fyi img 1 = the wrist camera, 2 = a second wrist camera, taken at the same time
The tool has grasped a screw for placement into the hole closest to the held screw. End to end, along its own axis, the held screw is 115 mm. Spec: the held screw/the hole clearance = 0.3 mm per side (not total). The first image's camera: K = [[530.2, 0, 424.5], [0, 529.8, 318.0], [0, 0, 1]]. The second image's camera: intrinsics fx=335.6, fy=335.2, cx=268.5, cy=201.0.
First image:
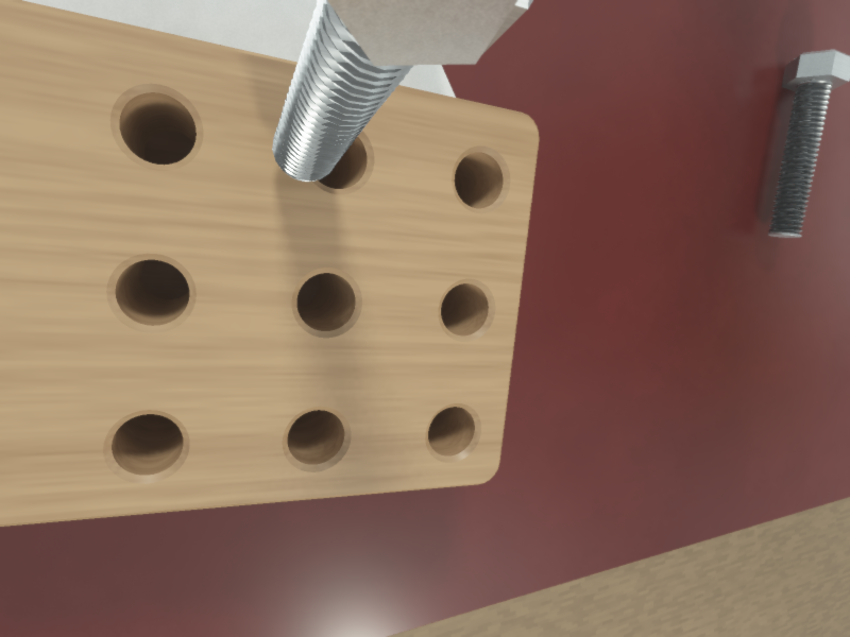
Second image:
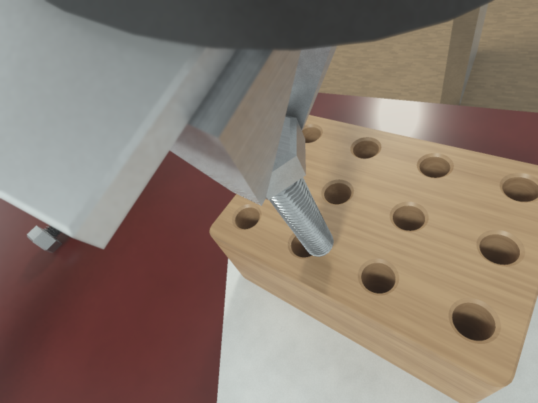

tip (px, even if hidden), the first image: [304, 151]
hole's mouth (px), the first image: [338, 157]
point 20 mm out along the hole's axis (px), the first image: [354, 148]
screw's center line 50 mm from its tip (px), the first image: [340, 83]
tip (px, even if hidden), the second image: [319, 243]
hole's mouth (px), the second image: [304, 243]
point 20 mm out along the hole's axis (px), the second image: [299, 228]
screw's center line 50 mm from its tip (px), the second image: [299, 211]
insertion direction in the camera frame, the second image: [0.26, 0.58, 0.77]
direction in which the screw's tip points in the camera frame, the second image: [0.34, 0.45, 0.83]
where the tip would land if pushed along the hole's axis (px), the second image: [321, 248]
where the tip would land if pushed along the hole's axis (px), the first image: [300, 154]
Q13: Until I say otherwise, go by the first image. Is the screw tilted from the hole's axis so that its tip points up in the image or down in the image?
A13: down
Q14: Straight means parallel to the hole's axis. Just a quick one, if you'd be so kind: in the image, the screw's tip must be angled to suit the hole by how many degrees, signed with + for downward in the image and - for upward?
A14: -9°
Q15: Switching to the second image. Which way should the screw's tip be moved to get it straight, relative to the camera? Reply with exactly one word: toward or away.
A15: toward
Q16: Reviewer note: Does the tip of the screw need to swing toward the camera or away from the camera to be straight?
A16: The tip needs to swing 7° toward the camera.
